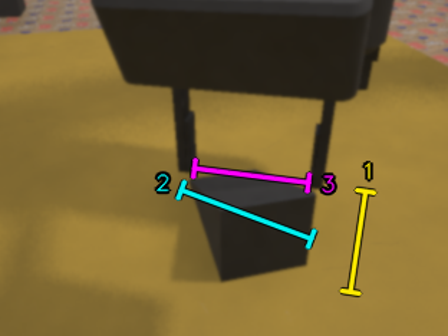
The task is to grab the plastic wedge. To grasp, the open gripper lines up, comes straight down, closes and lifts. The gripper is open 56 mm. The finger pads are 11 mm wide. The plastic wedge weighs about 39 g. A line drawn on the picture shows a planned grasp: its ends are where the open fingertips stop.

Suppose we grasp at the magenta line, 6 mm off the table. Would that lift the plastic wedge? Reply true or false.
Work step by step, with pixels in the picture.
Open fingertips: (194, 168) and (308, 182)
Way in: clear.
The fingers overlap it by 6 mm from their tips.
They meet a corner or a slope.
That's too steep for friction to hold.
Answer: false
